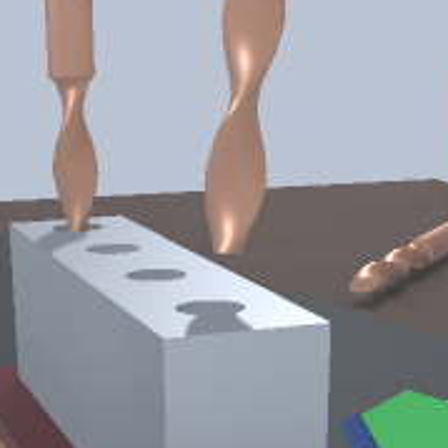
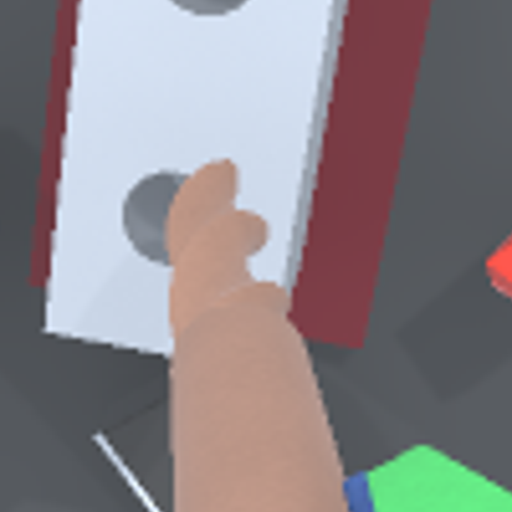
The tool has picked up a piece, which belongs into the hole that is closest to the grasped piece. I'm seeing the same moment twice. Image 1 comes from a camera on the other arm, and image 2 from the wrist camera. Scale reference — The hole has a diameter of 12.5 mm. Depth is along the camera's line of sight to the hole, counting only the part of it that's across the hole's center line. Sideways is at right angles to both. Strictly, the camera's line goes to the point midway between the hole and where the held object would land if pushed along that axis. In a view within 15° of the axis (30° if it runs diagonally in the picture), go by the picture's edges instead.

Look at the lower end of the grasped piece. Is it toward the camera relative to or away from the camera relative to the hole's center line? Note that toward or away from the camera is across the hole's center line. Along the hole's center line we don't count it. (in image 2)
Toward
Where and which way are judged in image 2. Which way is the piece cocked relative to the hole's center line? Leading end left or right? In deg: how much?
7 deg left
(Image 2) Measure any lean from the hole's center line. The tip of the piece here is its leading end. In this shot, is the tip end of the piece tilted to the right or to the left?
It's tilted to the left.
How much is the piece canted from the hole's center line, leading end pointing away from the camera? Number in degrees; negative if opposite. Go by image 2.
11
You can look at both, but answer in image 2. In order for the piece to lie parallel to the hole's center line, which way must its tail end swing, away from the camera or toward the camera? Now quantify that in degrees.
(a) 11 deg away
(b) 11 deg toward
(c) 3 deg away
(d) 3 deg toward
a
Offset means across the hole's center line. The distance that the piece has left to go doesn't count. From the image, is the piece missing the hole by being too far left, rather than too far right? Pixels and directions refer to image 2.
No
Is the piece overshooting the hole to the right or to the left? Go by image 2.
right
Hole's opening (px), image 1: (210, 307)
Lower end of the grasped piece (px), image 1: (227, 254)
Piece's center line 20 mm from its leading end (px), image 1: (240, 139)
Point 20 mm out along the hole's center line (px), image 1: (209, 191)
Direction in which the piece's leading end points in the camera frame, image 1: [-0.10, 0.97, 0.21]
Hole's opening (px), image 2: (171, 219)
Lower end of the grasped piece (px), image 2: (211, 201)
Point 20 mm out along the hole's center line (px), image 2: (140, 277)
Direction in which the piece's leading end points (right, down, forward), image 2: [-0.03, -0.42, 0.91]
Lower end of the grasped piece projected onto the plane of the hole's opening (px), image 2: (221, 181)
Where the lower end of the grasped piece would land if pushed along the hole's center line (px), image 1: (227, 298)
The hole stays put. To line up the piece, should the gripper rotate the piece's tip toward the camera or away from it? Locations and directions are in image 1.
Rotate the tip 11° away from the camera.
